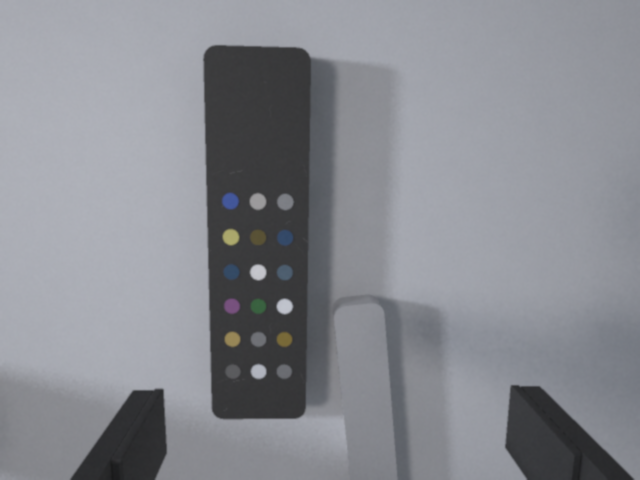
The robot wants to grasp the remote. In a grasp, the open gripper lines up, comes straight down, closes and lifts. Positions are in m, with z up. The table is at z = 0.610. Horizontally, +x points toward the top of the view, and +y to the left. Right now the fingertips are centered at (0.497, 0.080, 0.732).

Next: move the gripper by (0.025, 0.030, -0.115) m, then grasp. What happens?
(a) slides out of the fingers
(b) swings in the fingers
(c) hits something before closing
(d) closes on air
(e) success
e

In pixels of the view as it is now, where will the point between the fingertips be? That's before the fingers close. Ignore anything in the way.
(256, 236)
